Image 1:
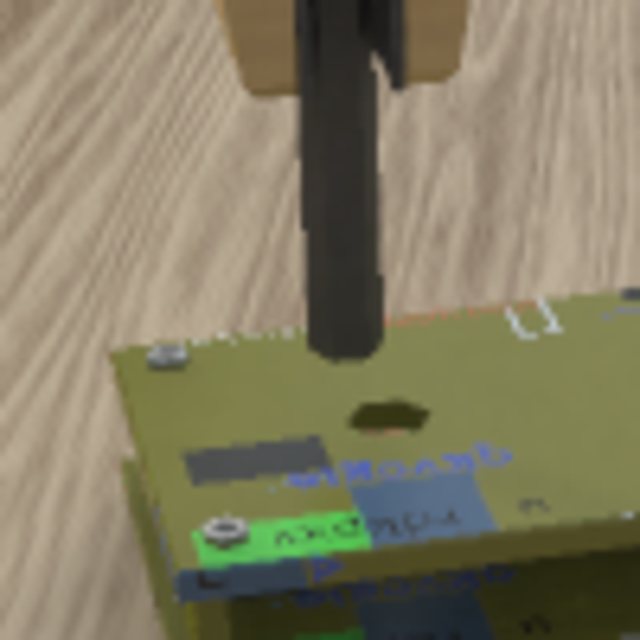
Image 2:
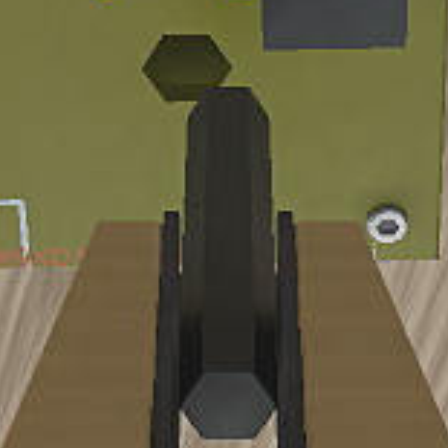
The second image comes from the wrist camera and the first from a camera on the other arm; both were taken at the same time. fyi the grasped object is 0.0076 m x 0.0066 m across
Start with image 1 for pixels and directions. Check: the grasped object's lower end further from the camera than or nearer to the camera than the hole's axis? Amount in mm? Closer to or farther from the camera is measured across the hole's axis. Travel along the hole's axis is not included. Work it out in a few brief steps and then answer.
Image 1: tip at (346, 347), hole at (389, 418)
Image 2: tip at (228, 115), hole at (187, 68)
Let g be the gap along the axis, d the offset away from image 1's camera, and s the offset to the right in image 1
s ≈ -3.9 mm
In image 1 it looks 7.1 mm out along the axis: 0.9 g + 0.44 d = 7.1
In image 2 it looks 4.3 mm out along the axis: 0.53 g + 0.84 d - 0.09 s = 4.3
Solving: g = 8.1 mm, d = -0.4 mm
Answer: Nearer, 0.4 mm
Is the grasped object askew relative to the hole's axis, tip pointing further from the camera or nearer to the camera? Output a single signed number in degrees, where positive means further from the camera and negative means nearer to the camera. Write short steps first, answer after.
Tip at (346, 347)
30 mm back along its center line: (335, 60)
If it were straight, that would be at (332, 56)
The difference has a component of 4.2 px nearer to the camera
At about 3.76 px/mm, that's 4.2 / 3.76 = 1.1 mm
Its rear end leans asin(1.1 / 30) = 2° that way, so its tip points further from the camera
Answer: +2
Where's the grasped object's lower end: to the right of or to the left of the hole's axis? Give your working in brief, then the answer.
Tip at (346, 347), hole at (389, 418)
Gap along the axis ≈ 8.3 mm
Pushed straight in, it lands at (349, 422)
Its miss has a component of 39.5 px to the left
Scale that way ≈ 10.02 px/mm
Offset = 39.5 / 10.02 = 3.9 mm
Answer: Left
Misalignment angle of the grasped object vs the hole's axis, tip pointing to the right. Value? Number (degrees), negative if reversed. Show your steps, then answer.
Tip at (346, 347)
30 mm back along its center line: (335, 60)
If it were straight, that would be at (332, 56)
The difference has a component of 2.3 px to the right
At about 10.69 px/mm, that's 2.3 / 10.69 = 0.2 mm
Its rear end leans asin(0.2 / 30) = 0° that way
Answer: 0
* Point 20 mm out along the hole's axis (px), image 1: (381, 232)
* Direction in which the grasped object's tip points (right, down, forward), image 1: [0.03, 0.83, 0.55]
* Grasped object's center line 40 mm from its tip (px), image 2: (228, 398)
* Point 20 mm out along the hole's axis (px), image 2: (183, 190)
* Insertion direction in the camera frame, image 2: [0.00, -0.47, 0.88]
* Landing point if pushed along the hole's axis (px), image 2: (228, 68)
